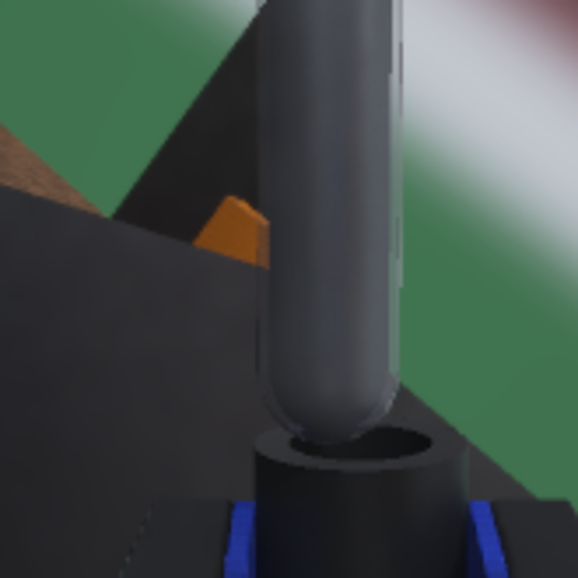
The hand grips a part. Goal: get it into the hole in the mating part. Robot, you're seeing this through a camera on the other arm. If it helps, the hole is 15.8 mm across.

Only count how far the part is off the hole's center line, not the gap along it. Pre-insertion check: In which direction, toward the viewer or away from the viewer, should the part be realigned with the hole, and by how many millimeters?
Away from the viewer, 11 mm
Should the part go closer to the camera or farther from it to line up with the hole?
Farther
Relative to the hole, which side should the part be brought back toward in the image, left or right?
Right
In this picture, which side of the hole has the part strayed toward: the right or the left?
It has strayed toward the left.
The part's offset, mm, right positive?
-3 mm
